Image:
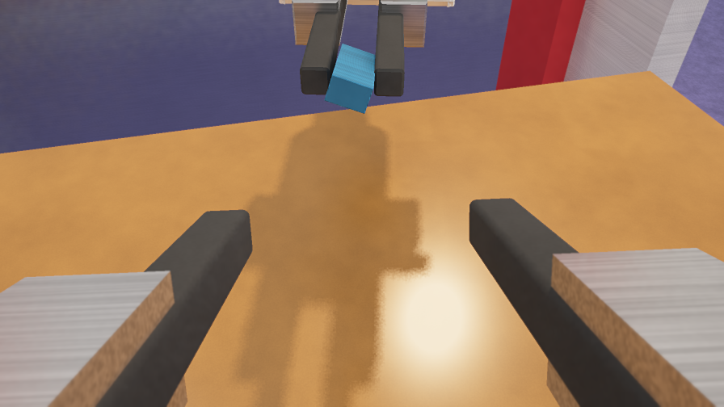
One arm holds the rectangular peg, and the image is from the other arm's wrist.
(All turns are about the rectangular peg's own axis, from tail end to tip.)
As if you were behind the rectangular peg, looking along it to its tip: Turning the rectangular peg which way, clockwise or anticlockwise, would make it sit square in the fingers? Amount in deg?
clockwise, 18 deg

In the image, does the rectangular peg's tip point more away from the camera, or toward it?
toward

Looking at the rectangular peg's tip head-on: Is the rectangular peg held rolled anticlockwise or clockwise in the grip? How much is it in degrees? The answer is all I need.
clockwise, 18 deg

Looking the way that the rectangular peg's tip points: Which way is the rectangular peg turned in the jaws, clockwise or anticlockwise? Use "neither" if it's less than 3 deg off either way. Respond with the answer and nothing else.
anticlockwise
